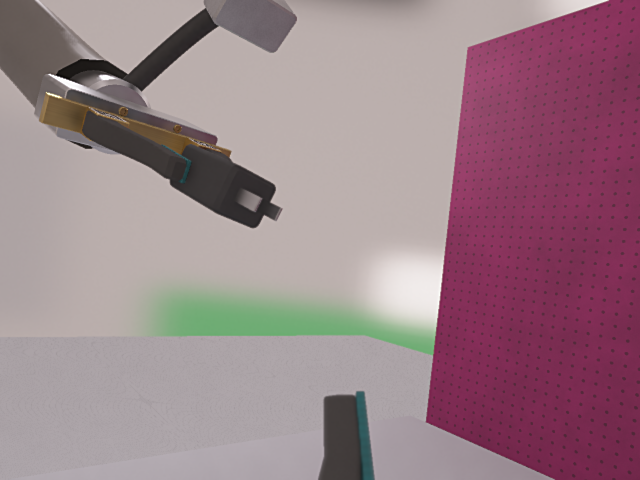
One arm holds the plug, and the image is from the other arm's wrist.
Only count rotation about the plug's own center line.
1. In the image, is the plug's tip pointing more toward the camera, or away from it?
Toward

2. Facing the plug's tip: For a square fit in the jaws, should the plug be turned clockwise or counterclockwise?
Counterclockwise

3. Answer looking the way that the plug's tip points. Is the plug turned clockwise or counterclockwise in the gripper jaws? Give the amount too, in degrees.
Counterclockwise, 10°

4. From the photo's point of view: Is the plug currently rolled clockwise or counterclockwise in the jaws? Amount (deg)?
Clockwise, 10°
